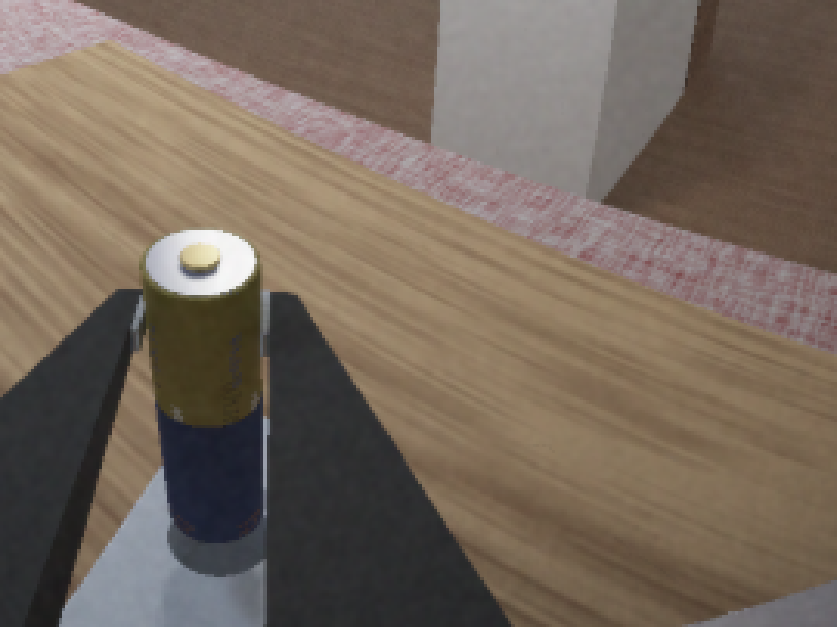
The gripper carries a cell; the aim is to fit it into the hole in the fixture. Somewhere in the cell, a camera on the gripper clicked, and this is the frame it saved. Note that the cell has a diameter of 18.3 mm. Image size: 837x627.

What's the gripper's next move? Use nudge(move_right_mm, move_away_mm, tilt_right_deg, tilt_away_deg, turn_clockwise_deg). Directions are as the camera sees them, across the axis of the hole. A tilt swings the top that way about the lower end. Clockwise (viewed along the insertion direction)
nudge(0.2, -0.2, 0, 0, 0)
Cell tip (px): (216, 507)
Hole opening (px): (220, 535)
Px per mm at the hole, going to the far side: 3.8
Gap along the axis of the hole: 10.2 mm
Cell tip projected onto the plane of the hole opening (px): (219, 534)
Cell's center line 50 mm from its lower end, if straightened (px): (204, 332)
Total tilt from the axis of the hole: 0°
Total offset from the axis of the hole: 0.3 mm
